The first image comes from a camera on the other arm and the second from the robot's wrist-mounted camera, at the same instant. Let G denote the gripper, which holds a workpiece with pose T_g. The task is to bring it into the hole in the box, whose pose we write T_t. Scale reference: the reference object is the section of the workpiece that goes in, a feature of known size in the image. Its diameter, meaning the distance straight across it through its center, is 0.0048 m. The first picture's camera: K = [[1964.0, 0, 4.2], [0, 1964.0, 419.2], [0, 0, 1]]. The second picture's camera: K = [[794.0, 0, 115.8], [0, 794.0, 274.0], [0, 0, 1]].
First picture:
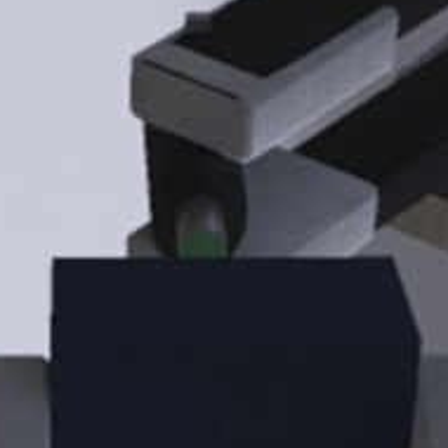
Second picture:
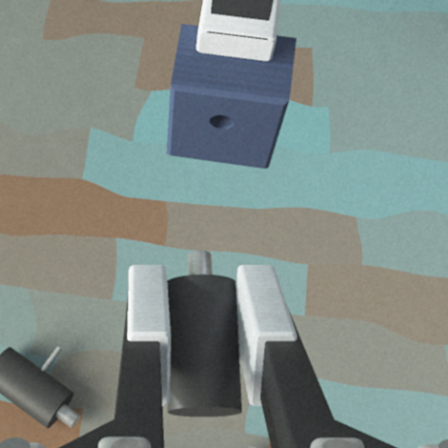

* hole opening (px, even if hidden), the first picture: [261, 387]
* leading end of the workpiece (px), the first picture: [202, 249]
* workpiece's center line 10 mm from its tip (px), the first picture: [196, 194]
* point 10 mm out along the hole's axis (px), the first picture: [252, 334]
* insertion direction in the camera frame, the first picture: [-0.03, 0.48, -0.87]
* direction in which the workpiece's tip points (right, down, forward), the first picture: [-0.02, 0.62, -0.78]
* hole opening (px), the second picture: [221, 122]
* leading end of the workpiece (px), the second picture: [199, 254]
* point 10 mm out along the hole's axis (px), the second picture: [215, 163]
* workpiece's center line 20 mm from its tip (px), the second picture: [202, 350]
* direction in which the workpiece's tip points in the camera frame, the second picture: [0.01, -0.93, 0.36]
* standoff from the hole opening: 29.5 mm
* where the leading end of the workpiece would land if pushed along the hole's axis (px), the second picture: [218, 130]
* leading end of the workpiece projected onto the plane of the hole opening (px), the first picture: [222, 391]
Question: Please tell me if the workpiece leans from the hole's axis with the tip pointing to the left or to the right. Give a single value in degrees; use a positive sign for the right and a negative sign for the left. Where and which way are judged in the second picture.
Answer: -9
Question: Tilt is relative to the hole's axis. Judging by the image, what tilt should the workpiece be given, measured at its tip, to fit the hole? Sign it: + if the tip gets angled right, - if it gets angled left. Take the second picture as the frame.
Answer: 9°
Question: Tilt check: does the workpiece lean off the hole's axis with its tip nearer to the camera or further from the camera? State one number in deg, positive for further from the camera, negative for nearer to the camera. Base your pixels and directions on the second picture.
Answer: -1
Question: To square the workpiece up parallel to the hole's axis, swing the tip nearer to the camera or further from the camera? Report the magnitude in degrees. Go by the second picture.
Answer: 1° further
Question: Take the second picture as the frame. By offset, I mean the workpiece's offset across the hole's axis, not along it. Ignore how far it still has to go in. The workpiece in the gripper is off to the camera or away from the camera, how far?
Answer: Away from the camera, 3.3 mm.
